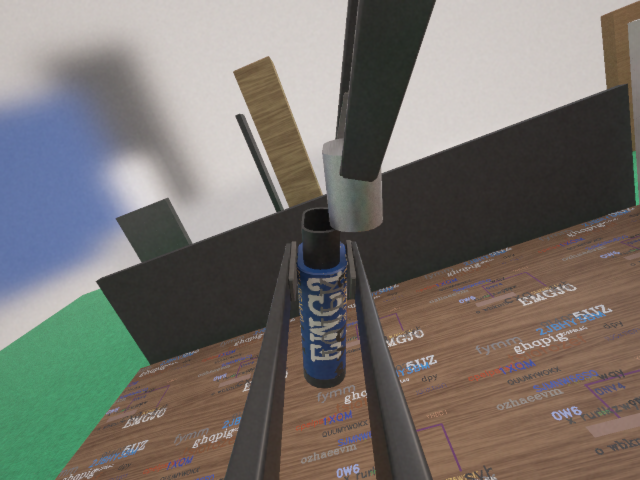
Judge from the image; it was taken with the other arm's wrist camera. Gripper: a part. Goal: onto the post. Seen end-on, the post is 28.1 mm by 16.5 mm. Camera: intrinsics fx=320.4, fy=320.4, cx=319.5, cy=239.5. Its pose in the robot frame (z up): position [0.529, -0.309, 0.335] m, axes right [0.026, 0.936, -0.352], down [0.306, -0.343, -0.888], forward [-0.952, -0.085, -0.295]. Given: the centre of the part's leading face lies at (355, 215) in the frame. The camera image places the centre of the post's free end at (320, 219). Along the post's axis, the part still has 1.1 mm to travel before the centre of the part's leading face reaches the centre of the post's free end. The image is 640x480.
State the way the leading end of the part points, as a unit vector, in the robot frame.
[-0.16, -0.23, -0.96]
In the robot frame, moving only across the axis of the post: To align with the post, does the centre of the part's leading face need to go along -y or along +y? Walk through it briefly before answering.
Move right ≈ -15.4 mm, along [0.08, 0.94, -0.33]
Move farther from the camera ≈ -1.2 mm, along [-0.98, 0.13, 0.13]
y: -15.4 × 0.94 + -1.2 × 0.13 = -14.6 mm
=> -y
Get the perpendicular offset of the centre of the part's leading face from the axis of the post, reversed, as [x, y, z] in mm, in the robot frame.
[0.0, -14.6, 5.0]
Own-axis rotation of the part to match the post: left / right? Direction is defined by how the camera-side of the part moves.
Right
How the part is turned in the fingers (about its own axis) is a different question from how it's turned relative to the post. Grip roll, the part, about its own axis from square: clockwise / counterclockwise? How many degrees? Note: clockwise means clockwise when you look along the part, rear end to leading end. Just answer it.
3° clockwise
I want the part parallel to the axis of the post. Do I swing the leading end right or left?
Left
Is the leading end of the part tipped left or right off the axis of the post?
Right
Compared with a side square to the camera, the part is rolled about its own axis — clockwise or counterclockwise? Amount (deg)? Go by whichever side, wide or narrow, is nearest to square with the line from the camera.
1° counterclockwise
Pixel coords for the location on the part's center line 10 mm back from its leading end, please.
(353, 194)
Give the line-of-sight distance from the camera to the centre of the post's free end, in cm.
14.2 cm
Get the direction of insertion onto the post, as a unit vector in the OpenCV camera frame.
[0.03, 0.89, 0.46]
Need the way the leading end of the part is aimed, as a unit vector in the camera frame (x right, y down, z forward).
[0.11, 0.88, 0.45]
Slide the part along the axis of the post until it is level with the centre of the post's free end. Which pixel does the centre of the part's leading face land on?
(355, 217)
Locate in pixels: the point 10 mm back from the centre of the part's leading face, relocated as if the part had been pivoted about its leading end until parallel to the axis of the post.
(355, 193)
